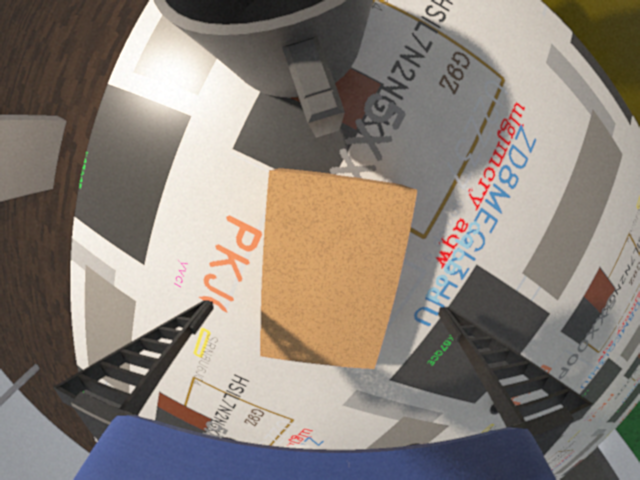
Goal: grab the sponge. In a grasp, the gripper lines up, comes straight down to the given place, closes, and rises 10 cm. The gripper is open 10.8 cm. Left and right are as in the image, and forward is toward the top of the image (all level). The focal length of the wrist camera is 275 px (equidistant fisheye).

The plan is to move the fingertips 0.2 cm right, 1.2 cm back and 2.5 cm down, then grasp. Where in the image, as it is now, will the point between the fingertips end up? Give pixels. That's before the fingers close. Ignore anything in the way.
(330, 306)

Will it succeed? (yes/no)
yes
